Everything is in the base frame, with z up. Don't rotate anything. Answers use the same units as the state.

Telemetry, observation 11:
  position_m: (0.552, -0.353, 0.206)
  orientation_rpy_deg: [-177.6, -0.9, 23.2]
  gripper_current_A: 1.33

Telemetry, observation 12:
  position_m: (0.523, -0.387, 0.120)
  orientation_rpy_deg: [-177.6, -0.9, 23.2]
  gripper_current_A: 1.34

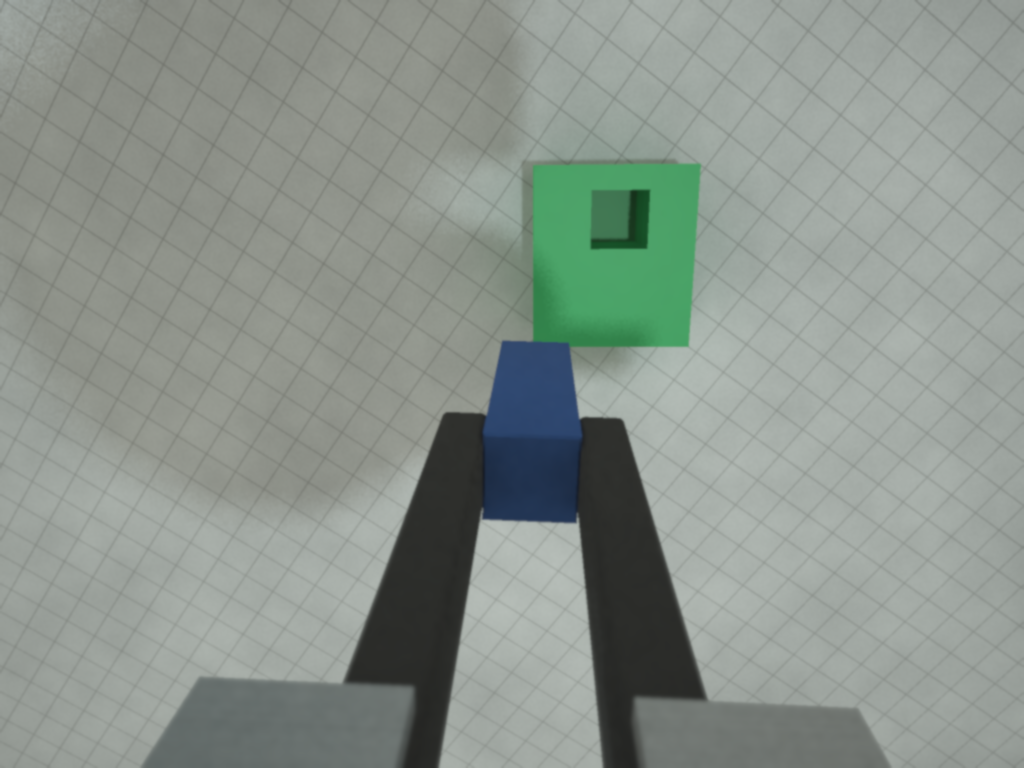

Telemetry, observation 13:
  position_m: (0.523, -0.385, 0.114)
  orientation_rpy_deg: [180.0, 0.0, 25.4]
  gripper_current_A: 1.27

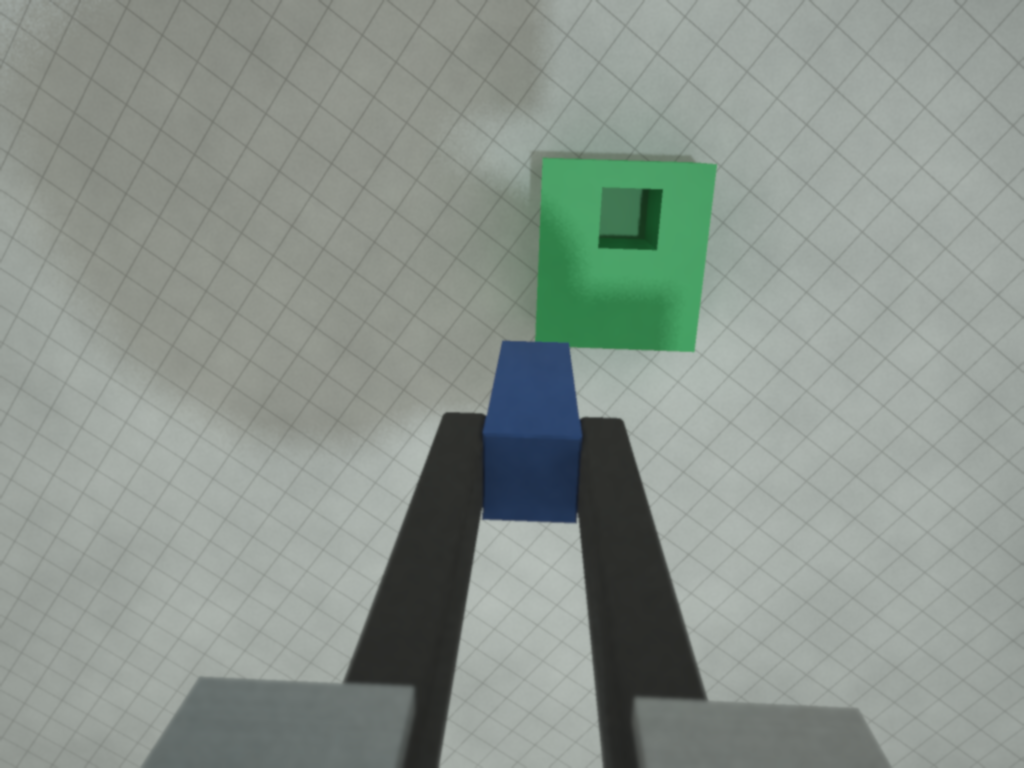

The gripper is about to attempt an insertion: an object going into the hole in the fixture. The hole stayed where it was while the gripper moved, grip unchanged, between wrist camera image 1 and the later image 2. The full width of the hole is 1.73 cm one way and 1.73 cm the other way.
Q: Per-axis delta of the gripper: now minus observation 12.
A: (0.000, 0.002, -0.006)

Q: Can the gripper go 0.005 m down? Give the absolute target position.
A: (0.523, -0.385, 0.109)
